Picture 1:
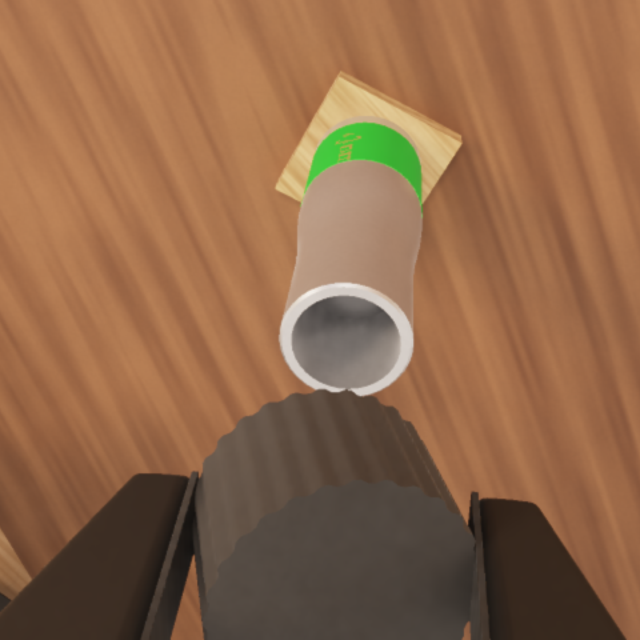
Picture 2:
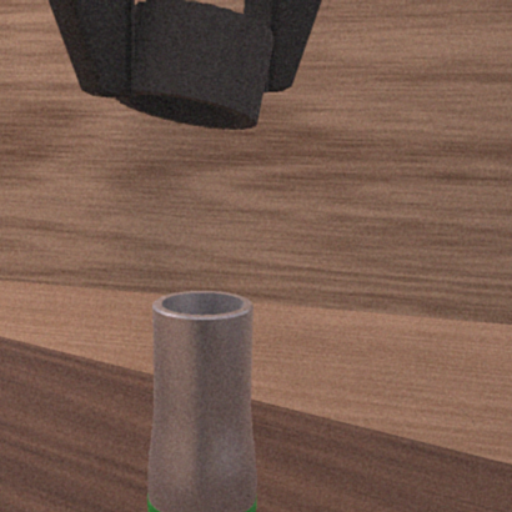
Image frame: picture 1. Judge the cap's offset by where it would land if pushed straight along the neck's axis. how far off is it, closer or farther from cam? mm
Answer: closer, 4.1 mm
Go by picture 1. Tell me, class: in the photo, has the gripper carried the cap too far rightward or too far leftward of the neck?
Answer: It has carried it too far leftward.
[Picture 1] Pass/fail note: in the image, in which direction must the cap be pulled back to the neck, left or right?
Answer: Right
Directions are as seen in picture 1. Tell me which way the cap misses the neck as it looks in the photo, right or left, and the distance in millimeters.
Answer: Left, 1.5 millimeters
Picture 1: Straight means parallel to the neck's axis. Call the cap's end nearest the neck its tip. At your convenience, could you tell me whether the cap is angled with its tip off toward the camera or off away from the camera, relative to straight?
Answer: Away
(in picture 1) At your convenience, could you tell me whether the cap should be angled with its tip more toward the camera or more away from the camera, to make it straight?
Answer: Toward
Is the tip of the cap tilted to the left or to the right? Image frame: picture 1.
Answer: The tip is tilted to the left.
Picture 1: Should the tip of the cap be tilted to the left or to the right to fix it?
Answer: The tip should be tilted to the right.
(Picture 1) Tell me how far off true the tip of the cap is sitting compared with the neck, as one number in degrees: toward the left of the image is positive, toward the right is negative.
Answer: 16°
